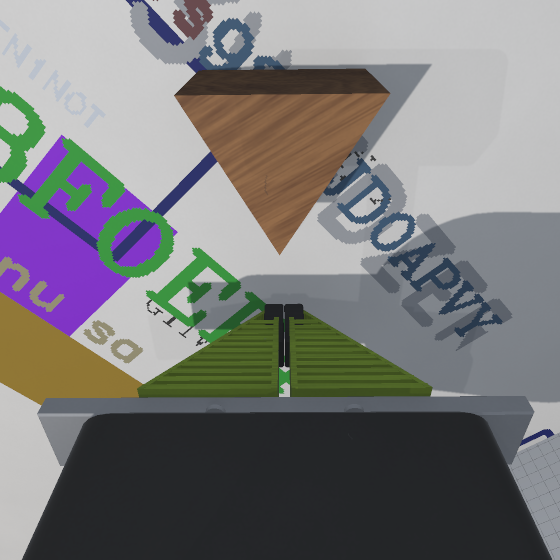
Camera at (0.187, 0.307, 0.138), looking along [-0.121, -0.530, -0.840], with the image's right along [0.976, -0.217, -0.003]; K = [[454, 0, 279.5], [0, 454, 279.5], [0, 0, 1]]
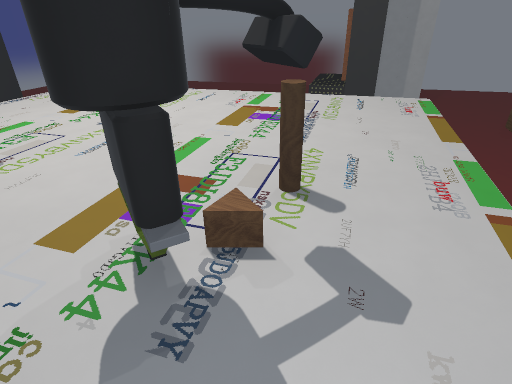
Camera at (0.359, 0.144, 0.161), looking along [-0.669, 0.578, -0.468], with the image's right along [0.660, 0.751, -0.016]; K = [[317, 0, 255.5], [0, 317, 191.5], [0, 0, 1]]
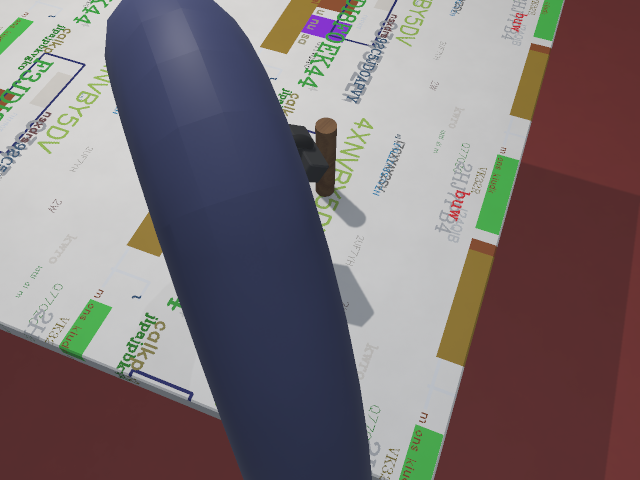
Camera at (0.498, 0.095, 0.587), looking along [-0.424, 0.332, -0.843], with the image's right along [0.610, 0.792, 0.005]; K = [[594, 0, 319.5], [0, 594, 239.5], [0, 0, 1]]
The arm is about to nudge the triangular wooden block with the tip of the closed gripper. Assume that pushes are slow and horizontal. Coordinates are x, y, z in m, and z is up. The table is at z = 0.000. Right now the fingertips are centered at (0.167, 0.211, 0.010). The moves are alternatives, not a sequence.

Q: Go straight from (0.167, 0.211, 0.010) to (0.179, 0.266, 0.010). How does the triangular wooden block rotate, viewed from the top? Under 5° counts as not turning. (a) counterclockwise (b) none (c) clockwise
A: b

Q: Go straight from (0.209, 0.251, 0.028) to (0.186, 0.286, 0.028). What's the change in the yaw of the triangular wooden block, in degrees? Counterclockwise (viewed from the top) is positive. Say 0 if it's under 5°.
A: 40

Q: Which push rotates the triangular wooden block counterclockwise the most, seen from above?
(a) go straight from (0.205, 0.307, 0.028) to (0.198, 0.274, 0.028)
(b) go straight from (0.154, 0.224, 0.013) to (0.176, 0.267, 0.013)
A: (b)

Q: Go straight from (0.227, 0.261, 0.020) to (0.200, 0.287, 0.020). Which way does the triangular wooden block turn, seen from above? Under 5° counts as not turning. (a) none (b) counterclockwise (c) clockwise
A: b

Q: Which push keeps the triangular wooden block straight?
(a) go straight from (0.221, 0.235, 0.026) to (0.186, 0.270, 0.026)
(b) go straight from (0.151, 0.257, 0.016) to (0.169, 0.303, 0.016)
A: (a)

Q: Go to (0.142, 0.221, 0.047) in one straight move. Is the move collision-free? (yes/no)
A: yes

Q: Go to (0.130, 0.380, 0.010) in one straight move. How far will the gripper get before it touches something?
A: About 0.033 m
